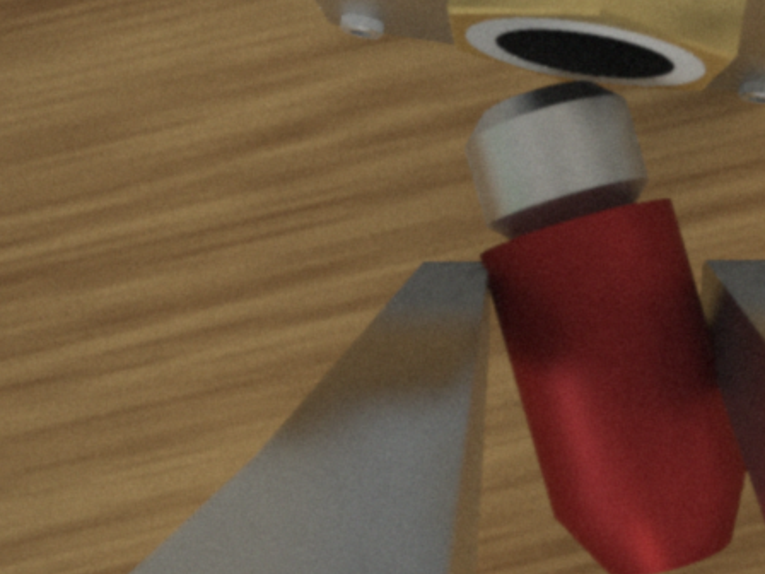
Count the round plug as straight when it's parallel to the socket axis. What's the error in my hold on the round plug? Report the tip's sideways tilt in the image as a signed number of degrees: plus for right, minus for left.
-25°
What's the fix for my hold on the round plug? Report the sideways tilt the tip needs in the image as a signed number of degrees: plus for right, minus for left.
25°
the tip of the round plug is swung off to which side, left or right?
left
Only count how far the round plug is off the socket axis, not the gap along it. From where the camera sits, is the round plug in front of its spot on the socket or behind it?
behind
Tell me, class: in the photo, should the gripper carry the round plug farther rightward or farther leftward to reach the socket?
It should carry it farther rightward.
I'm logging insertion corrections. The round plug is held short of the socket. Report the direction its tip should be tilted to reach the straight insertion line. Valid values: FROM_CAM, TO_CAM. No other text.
TO_CAM
